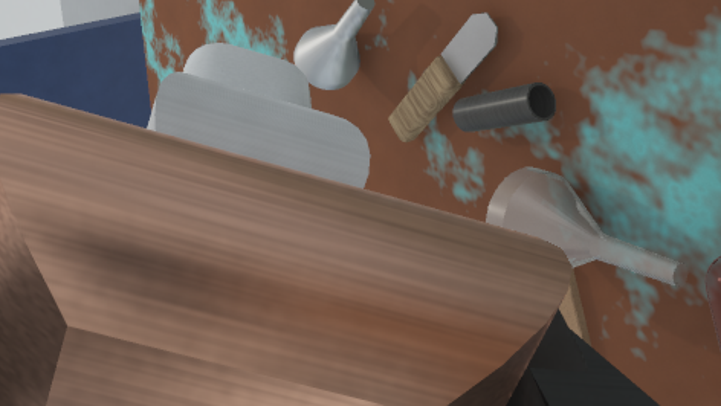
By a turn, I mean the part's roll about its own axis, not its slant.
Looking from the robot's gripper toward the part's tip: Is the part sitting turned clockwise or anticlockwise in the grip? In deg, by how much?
12° clockwise
